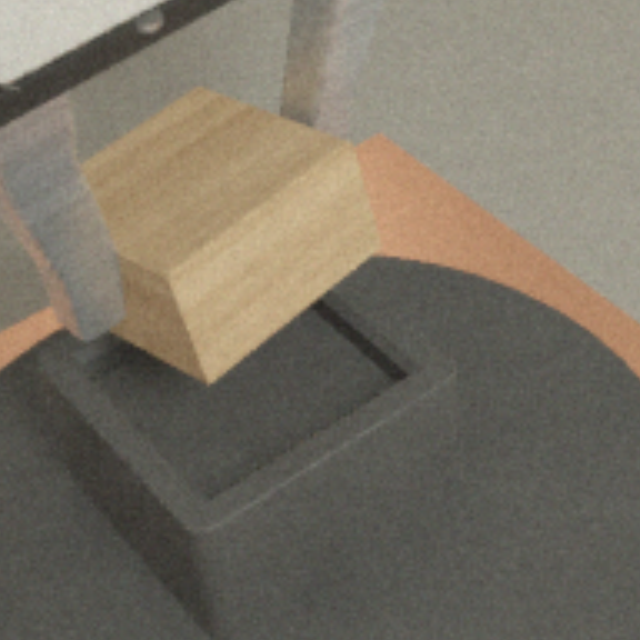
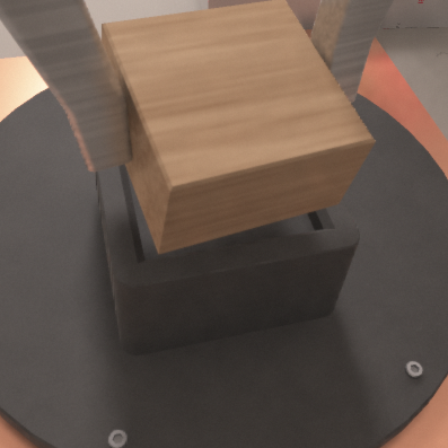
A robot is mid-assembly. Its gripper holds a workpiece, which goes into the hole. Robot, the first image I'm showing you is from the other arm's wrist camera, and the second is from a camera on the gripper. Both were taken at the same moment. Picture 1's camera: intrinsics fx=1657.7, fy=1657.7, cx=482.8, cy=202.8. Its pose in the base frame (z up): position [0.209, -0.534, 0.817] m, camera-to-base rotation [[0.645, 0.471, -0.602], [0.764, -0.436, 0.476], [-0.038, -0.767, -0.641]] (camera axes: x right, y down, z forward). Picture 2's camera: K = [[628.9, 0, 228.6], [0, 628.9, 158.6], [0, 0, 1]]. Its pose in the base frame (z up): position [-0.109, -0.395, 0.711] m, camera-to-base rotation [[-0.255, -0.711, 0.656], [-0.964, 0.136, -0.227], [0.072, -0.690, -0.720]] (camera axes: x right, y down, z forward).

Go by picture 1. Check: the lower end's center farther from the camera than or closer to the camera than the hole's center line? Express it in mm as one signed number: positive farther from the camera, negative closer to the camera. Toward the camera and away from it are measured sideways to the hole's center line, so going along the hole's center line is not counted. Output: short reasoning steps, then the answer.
Picture 1: lower end at (222, 278), hole at (244, 362)
Picture 2: lower end at (216, 151), hole at (215, 171)
Let g be the gap along the axis, d the offset away from picture 1's camera, and s the offset to the right in picture 1
s ≈ -1.1 mm
In picture 1 it looks 16.4 mm out along the axis: 0.72 g + 0.7 d = 16.4
In picture 2 it looks 4.7 mm out along the axis: 0.68 g - 0.73 d + 0.11 s = 4.7
Solving: g = 15.3 mm, d = 7.7 mm
Final answer: 7.7

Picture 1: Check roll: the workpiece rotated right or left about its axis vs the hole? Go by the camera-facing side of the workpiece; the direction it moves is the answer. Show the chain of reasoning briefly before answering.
Across its lower end, its midline runs from (136, 344) to (302, 218)
Matched to the hole, that would run from (127, 337) to (312, 223)
So it's rolled about 9° right
Final answer: right

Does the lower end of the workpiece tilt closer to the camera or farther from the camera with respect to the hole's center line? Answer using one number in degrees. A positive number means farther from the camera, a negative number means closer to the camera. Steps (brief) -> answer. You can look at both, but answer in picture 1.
If it were straight, the workpiece would be seen about 49° from end-on
It's seen about 55° from end-on
Its rear end leans 55 - 49 = 6° farther from the camera, so its lower end points closer to the camera
Final answer: -6

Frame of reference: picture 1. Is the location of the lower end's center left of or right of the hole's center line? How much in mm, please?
1.1 mm left
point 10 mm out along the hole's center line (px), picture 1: (237, 325)
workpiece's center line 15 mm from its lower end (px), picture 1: (200, 217)
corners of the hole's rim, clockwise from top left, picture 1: (82, 356), (273, 252), (408, 367), (209, 490)
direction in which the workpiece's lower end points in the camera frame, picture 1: [0.19, 0.80, 0.57]
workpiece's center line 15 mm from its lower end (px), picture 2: (227, 111)
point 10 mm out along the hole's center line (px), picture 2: (217, 144)
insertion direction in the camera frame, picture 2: [-0.07, 0.69, 0.72]
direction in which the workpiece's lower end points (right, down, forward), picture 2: [-0.17, 0.58, 0.79]
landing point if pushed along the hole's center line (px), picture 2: (213, 193)
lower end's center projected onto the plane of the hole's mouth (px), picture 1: (233, 336)
